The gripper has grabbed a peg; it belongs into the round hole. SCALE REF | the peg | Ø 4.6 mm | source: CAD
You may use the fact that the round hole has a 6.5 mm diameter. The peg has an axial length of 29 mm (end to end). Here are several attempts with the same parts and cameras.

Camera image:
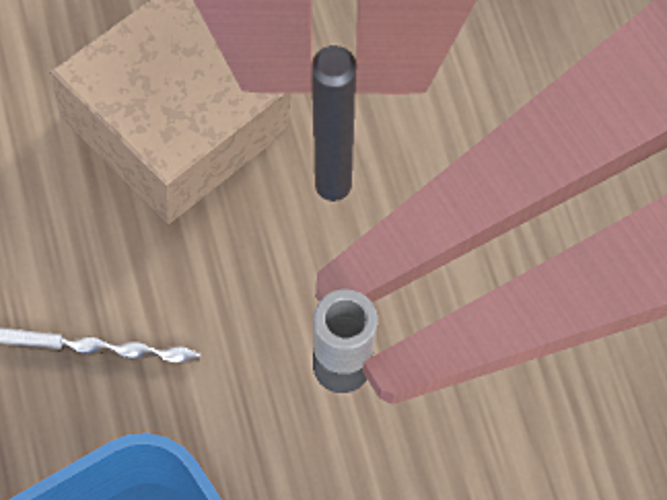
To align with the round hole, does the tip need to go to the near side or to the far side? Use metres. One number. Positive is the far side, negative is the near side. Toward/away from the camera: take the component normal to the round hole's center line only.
-0.0008
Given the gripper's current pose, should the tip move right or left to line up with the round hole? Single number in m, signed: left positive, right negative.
-0.0028
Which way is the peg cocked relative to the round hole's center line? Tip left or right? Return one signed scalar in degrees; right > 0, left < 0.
1
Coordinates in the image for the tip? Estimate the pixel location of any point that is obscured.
(333, 186)

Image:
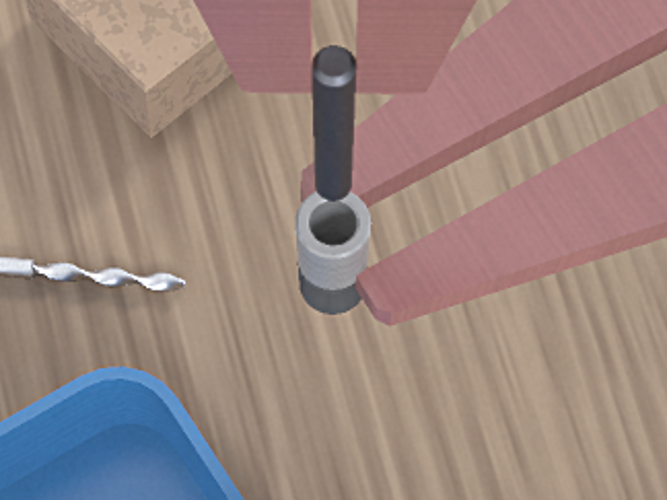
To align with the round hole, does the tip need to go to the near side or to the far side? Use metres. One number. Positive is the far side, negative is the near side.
0.0000
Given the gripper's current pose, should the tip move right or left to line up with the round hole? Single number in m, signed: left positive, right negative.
0.0000
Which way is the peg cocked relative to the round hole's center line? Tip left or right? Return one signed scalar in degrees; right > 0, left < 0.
0
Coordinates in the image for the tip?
(333, 186)

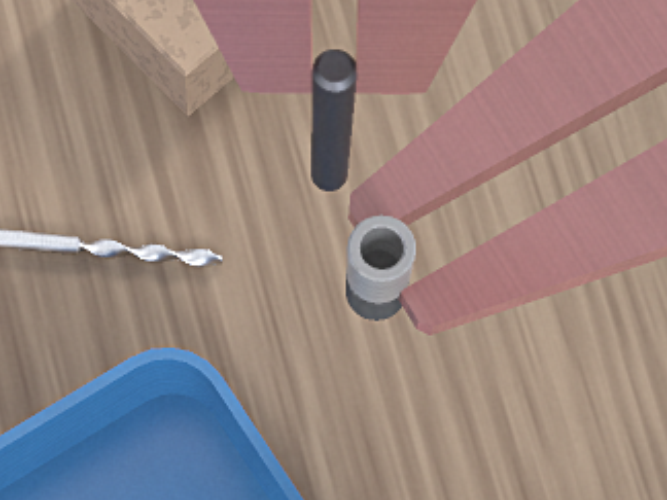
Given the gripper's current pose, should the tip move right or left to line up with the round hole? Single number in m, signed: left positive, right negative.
-0.0077
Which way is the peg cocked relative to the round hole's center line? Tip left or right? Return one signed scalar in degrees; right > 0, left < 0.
-1
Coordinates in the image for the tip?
(329, 175)

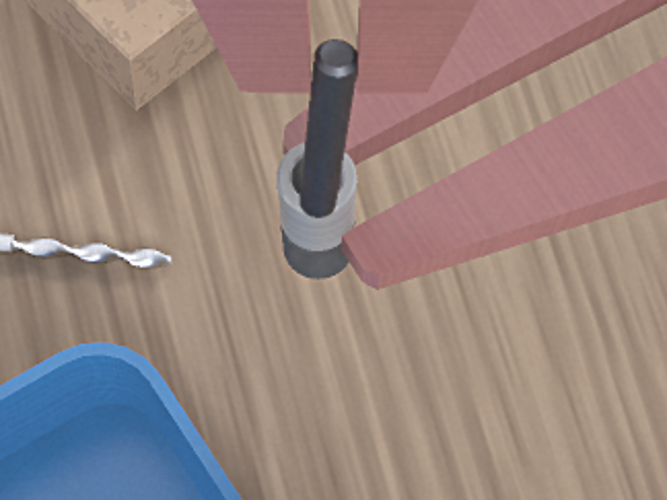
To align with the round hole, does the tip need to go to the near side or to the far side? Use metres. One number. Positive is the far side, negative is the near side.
0.0046
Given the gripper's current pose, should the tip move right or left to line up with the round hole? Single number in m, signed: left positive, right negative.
0.0000
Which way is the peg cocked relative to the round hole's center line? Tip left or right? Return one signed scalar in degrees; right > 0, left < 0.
-5
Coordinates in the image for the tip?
(317, 204)

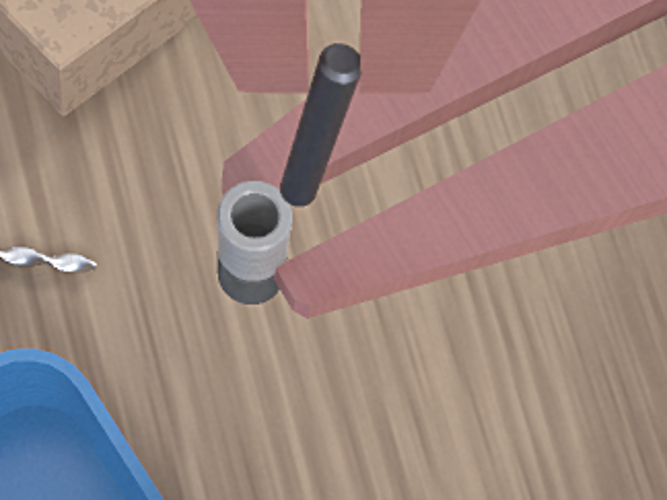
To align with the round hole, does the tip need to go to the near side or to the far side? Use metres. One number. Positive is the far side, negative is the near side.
0.0023
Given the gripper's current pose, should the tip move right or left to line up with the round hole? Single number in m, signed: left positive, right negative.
0.0051
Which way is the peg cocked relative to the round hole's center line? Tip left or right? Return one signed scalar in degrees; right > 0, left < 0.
-5
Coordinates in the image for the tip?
(297, 192)

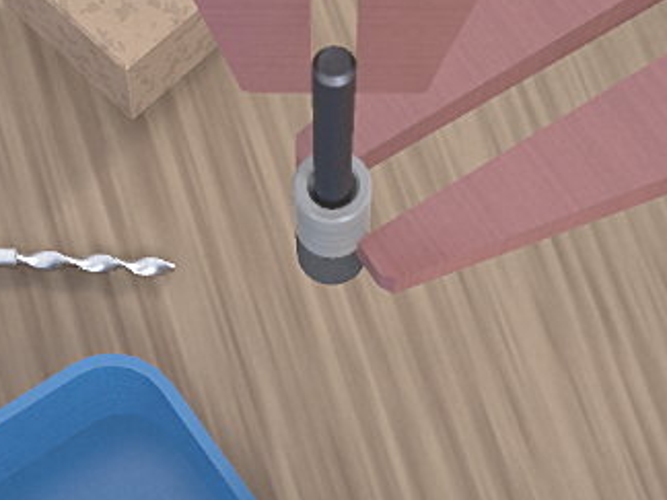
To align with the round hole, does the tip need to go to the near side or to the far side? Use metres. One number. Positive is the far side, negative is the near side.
0.0014
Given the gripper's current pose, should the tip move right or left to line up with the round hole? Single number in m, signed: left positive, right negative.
0.0000
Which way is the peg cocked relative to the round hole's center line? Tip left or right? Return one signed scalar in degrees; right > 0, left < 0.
0
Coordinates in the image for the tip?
(332, 185)

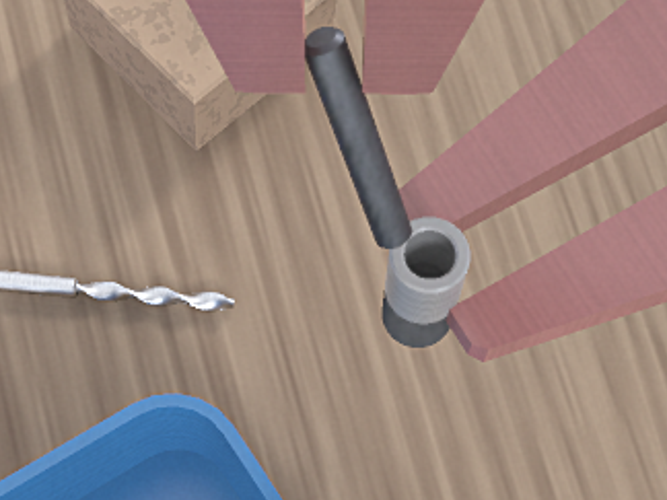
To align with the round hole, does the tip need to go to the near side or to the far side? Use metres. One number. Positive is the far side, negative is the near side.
0.0012
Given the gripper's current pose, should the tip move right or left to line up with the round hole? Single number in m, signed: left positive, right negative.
-0.0045
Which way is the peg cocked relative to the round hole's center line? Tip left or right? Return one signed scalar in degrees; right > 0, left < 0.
22
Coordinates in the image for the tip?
(395, 238)

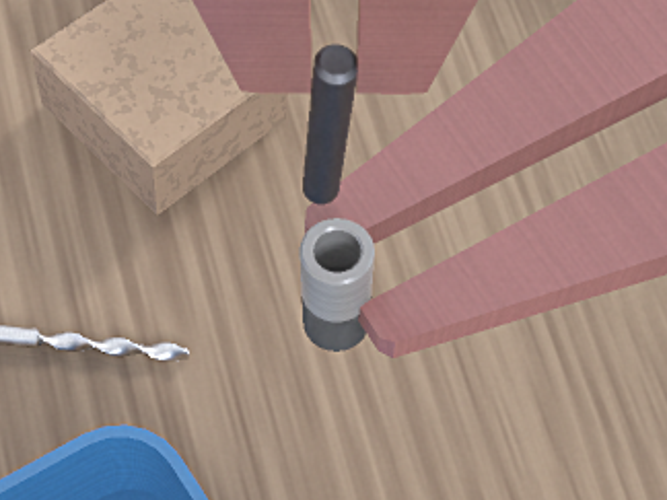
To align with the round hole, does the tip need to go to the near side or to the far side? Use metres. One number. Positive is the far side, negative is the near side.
-0.0006
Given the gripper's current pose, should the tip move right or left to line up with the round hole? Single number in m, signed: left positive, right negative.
-0.0022
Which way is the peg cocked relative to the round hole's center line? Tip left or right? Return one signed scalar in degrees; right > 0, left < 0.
-4
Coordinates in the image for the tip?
(320, 189)
